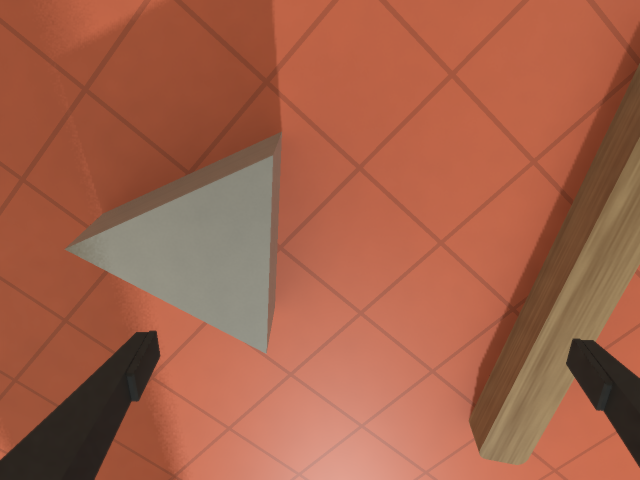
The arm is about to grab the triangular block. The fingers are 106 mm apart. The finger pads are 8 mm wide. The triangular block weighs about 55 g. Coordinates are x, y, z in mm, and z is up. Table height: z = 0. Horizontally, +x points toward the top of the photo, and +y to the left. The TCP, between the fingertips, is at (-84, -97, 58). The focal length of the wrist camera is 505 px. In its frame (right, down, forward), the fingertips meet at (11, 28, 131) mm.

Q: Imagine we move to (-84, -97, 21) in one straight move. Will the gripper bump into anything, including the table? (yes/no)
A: yes

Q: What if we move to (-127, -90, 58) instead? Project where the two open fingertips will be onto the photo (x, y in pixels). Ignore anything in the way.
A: (156, 459) and (516, 467)

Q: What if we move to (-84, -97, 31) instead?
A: (185, 291) and (531, 297)
